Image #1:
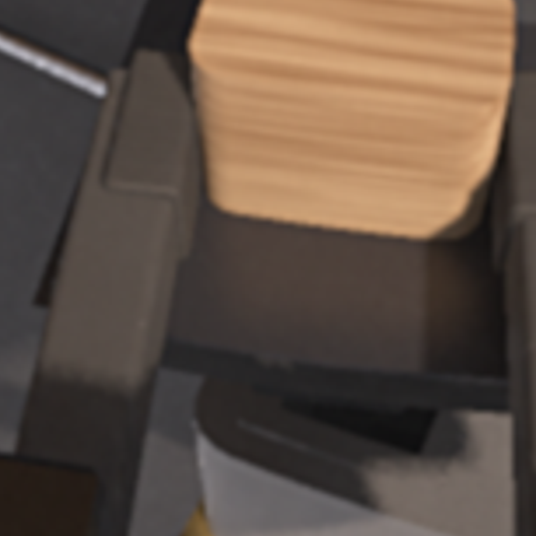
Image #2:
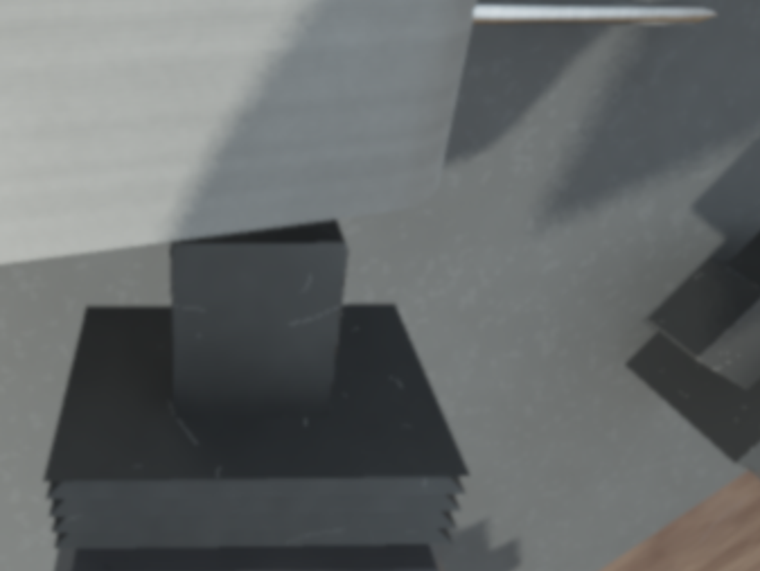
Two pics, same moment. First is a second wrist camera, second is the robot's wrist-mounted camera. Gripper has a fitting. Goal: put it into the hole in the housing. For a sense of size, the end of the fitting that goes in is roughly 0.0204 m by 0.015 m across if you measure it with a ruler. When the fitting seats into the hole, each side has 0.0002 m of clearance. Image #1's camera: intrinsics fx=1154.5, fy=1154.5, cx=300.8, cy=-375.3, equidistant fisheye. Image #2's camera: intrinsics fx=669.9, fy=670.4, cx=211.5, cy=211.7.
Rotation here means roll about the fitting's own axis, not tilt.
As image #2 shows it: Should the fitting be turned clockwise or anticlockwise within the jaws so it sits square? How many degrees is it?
Clockwise, 5°
